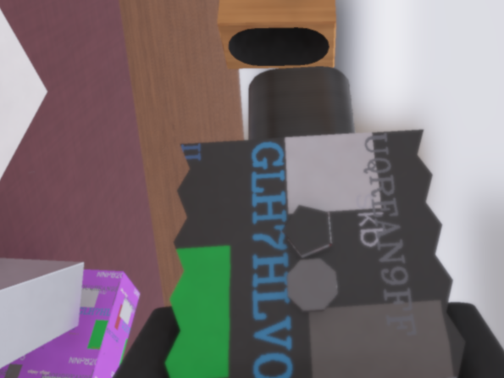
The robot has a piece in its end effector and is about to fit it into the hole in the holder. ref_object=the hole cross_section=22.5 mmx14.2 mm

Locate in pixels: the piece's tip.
(298, 83)
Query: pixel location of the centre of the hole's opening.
(278, 47)
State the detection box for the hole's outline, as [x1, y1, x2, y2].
[228, 27, 328, 66]
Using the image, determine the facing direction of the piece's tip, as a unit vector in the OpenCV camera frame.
[-0.06, -0.84, 0.54]
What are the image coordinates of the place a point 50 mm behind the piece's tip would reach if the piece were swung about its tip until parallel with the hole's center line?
(299, 345)
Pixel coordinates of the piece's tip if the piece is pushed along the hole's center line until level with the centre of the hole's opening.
(298, 42)
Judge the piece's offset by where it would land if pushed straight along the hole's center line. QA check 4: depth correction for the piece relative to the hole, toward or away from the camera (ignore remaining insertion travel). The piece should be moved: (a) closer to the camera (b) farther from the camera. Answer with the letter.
b
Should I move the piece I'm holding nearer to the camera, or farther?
I should move it farther.
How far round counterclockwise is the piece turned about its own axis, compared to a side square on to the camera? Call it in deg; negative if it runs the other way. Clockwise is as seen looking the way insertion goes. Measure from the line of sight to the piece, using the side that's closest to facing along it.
-0.4
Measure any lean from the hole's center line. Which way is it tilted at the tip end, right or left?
left
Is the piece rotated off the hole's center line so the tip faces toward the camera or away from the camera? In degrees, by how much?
toward, 1.2 degrees
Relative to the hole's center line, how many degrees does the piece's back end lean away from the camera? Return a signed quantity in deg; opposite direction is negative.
1.2
